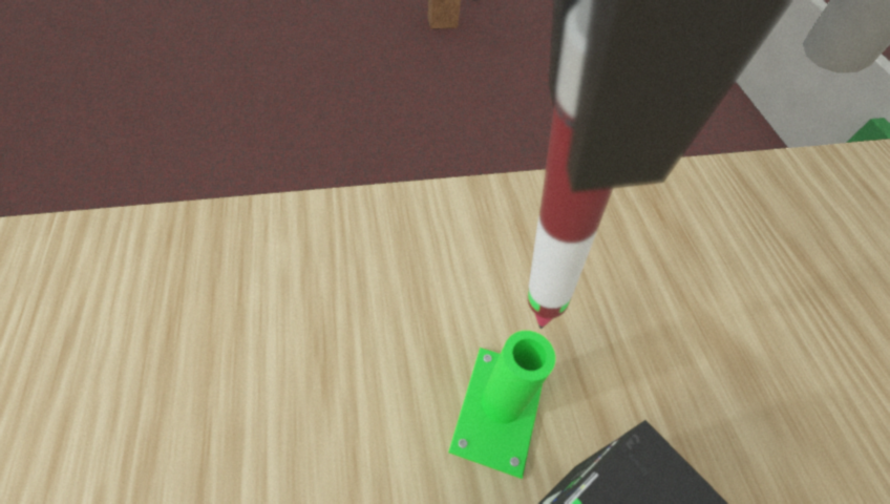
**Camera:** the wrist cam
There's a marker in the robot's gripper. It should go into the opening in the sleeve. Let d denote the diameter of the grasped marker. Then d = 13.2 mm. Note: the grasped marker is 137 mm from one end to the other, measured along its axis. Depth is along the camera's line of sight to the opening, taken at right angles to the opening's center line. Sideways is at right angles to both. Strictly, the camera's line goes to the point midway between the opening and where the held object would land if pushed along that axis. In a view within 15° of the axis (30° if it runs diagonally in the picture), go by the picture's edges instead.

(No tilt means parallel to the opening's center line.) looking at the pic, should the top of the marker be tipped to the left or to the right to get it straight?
right
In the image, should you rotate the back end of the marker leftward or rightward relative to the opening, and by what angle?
Rightward, 4°
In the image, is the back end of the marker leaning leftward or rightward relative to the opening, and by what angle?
Leftward, 4°
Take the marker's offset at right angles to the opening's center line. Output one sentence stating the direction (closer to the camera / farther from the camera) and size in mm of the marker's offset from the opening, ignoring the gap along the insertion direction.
The marker is 5.0 mm farther from the camera.
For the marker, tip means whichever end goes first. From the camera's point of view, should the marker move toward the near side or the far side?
Toward the near side.
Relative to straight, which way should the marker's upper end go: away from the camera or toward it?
Its upper end should go away from the camera.
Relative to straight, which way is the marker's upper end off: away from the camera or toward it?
Its upper end is off toward the camera.
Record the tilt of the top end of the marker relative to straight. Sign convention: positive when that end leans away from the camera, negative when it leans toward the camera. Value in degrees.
-13°
